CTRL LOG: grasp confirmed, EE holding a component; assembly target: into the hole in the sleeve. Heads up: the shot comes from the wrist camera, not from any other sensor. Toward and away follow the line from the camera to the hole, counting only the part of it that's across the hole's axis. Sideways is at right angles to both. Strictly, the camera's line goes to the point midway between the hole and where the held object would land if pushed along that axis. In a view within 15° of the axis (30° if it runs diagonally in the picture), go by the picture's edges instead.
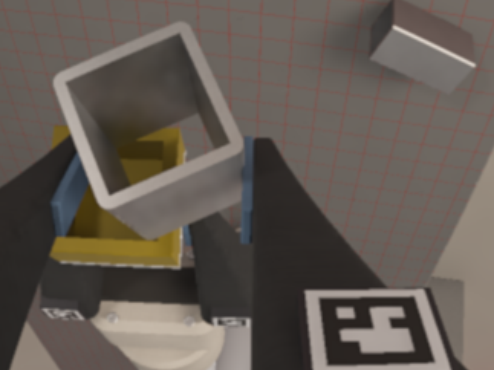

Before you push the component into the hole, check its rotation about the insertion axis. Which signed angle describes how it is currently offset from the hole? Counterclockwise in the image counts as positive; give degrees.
+25°
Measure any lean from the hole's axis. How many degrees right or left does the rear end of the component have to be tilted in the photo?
2° right.
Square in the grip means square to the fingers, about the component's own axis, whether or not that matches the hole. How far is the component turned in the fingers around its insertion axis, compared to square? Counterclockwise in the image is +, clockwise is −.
25°
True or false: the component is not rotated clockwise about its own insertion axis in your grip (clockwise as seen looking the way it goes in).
True
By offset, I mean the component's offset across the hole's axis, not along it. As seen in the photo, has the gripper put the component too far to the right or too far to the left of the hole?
It has put it too far to the right.
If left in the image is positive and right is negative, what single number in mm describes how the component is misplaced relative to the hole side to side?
-18.5 mm
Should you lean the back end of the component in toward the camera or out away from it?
away
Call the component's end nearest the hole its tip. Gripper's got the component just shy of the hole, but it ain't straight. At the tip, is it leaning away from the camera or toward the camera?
Away
